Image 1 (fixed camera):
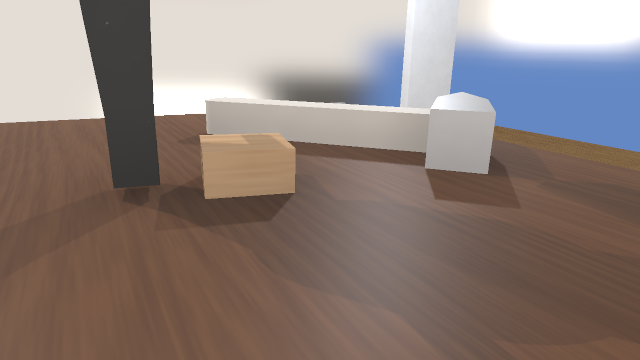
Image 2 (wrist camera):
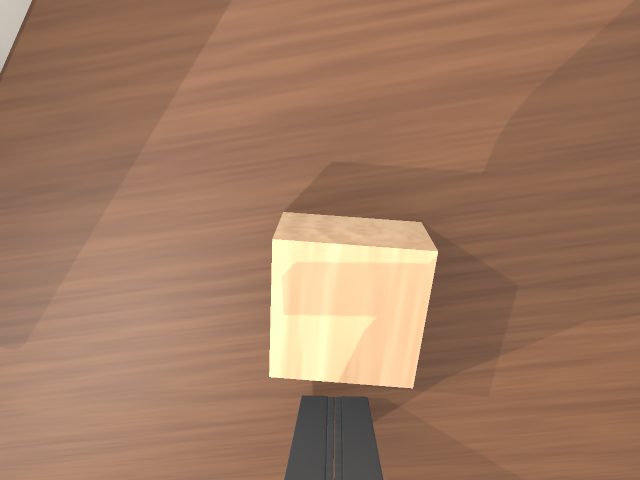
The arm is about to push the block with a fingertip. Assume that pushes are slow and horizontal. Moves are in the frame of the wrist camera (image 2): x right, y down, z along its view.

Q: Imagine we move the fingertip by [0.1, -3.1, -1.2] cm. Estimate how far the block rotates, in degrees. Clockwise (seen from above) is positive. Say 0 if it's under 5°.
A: 0
